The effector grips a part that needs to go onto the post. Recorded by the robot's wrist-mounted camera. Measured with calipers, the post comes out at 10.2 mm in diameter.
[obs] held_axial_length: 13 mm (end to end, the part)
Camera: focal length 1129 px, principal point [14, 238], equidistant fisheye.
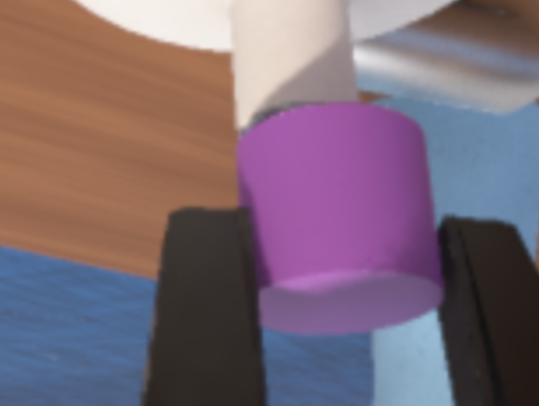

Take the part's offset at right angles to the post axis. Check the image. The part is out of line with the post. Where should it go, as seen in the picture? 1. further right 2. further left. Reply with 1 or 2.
2
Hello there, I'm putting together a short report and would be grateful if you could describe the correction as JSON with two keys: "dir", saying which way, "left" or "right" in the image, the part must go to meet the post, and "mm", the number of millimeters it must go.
{"dir": "left", "mm": 2.4}
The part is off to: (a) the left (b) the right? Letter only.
b
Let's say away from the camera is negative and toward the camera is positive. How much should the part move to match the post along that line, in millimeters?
-2.2 mm
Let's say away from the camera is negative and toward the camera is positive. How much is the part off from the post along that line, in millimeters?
+2.2 mm
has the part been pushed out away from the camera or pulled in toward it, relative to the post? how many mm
pulled in toward the camera, 2.2 mm
